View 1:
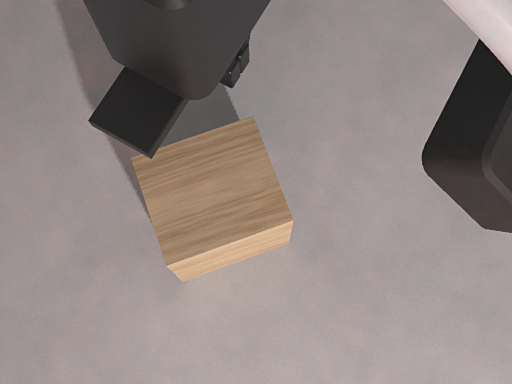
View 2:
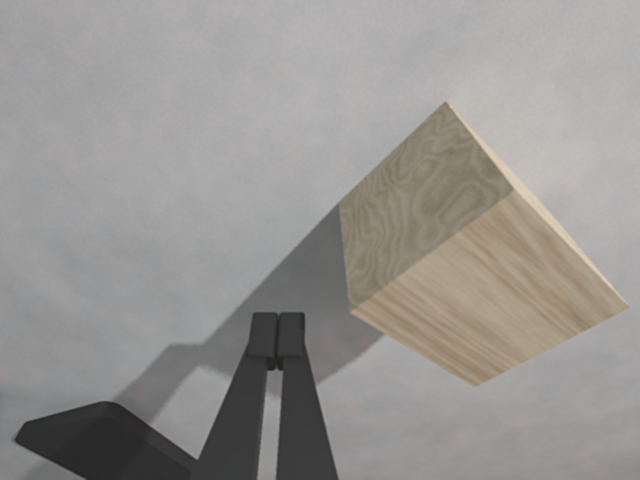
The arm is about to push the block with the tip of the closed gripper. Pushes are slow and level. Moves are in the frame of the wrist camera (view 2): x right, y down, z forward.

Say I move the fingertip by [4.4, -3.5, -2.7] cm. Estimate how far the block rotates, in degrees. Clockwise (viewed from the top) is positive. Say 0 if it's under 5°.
47
